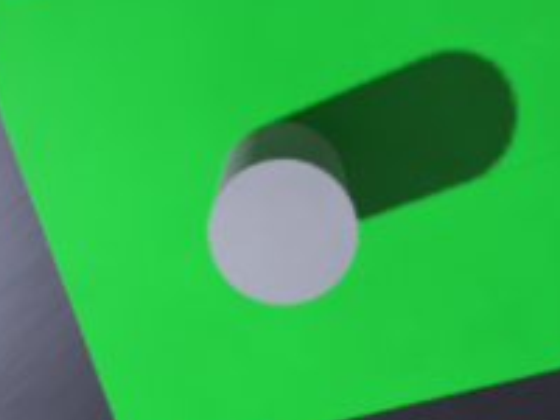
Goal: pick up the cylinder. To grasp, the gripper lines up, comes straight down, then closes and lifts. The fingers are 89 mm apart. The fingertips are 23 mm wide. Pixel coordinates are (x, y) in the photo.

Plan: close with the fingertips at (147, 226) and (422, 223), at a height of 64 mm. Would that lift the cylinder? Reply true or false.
true
